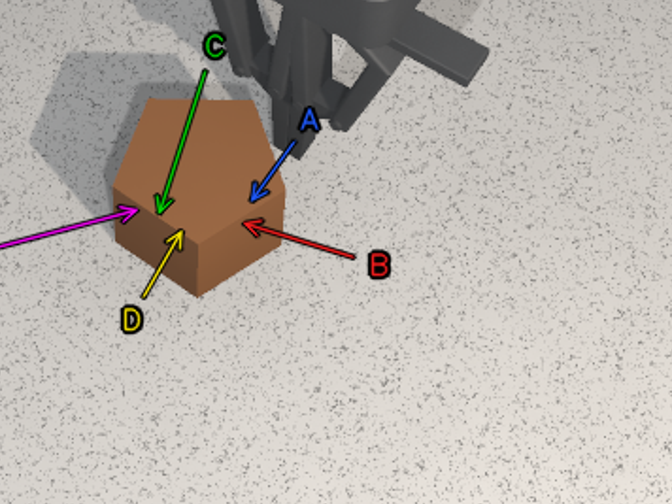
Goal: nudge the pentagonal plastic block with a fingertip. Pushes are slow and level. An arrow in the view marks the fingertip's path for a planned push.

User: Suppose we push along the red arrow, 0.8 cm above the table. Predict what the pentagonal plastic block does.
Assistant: It slides along with almost no turn.
